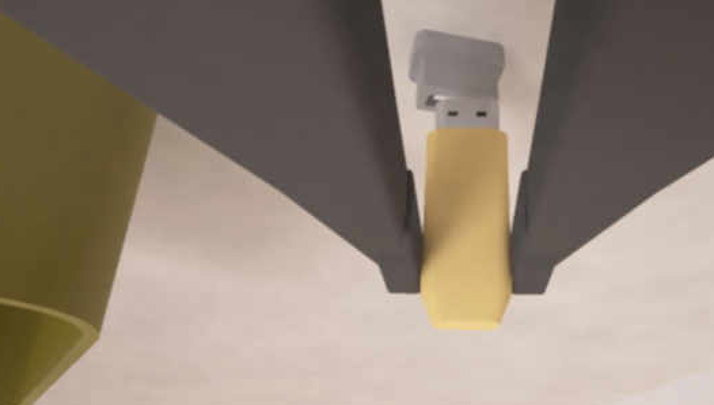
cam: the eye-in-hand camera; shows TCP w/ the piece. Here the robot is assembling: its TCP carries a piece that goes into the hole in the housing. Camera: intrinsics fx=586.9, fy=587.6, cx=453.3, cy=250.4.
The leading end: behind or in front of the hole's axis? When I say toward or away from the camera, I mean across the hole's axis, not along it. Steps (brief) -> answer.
Leading end at (467,104), hole at (456,103)
Gap along the axis ≈ 7.5 mm
Pushed straight in, it lands at (466,77)
Its miss has a component of 25.2 px toward the viewer
Scale that way ≈ 2.93 px/mm
Offset = 25.2 / 2.93 = 8.6 mm
Final answer: in front
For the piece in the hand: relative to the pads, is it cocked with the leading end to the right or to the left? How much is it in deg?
0°
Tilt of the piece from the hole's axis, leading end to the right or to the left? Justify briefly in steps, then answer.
Leading end at (467,104)
50 mm back along its center line: (465,322)
If it were straight, that would be at (473,318)
The difference has a component of 7.3 px to the left
At about 5.38 px/mm, that's 7.3 / 5.38 = 1.4 mm
Its rear end leans asin(1.4 / 50) = 2° that way, so its leading end points to the right
Final answer: right
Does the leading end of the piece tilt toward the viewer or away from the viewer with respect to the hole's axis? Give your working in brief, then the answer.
If it were straight, the piece would be seen about 50° from end-on
It's seen about 53° from end-on
Its rear end leans 53 - 50 = 3° away from the viewer, so its leading end points toward the viewer
Final answer: toward
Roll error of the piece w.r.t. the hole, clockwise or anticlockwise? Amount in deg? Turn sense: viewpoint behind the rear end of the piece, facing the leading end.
15° anticlockwise
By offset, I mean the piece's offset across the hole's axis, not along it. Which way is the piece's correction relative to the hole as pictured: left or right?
Left
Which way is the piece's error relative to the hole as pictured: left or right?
Right
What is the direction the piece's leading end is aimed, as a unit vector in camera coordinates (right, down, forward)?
[0.02, -0.92, 0.39]
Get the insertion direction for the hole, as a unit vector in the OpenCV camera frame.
[-0.01, -0.90, 0.44]
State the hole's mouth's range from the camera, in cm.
14.5 cm
